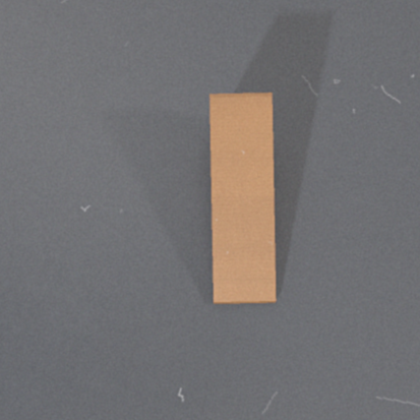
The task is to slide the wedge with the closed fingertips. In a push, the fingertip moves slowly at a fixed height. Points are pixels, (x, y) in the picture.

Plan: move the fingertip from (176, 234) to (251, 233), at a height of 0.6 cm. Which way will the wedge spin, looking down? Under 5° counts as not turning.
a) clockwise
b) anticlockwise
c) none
b
